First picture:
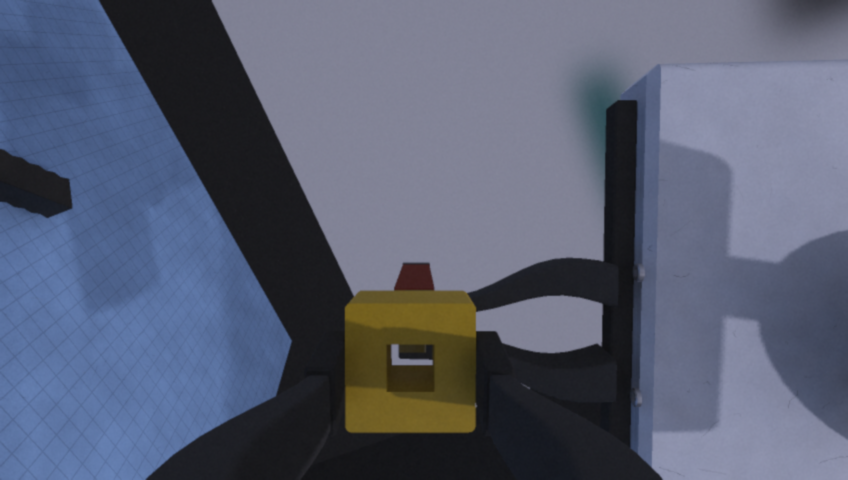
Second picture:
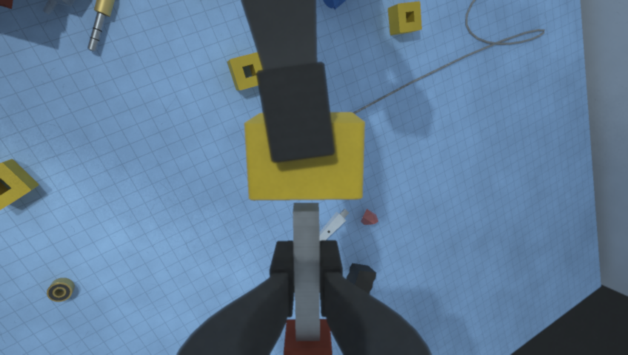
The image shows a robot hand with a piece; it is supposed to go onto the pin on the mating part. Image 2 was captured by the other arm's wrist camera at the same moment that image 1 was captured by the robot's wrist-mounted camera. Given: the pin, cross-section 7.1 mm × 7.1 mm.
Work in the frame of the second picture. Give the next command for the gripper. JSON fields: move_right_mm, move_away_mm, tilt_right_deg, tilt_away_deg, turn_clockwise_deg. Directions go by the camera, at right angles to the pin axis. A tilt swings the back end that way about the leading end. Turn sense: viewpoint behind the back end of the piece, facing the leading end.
{"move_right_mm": -0.1, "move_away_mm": 0.0, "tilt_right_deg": 0, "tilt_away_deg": 0, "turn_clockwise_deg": 0}
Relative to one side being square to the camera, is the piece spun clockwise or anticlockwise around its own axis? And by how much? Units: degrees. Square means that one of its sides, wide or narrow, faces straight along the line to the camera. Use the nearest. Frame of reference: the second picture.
1° clockwise
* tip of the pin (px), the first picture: (412, 338)
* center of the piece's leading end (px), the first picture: (412, 345)
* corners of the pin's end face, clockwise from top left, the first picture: (398, 325), (426, 325), (426, 352), (398, 352)
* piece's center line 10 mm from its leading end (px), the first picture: (411, 356)
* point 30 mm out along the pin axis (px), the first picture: (410, 377)
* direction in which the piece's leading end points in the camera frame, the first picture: [-0.01, -0.04, 1.00]
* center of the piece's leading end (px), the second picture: (306, 184)
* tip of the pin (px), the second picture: (306, 207)
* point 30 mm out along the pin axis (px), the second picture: (304, 96)
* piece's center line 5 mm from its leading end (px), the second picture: (306, 166)
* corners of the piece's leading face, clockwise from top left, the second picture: (262, 171), (350, 171), (363, 199), (247, 201)
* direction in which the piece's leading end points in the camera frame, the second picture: [0.01, 0.96, 0.27]
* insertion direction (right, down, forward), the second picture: [0.01, 0.96, 0.27]
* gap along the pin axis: 6.7 mm
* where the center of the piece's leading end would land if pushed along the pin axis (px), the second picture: (306, 206)
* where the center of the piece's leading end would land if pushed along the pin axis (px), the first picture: (412, 338)
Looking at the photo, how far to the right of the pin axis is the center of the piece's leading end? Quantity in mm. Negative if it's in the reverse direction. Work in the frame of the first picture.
0.0
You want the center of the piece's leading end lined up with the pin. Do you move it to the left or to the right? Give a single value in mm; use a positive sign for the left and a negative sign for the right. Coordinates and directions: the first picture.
0.0
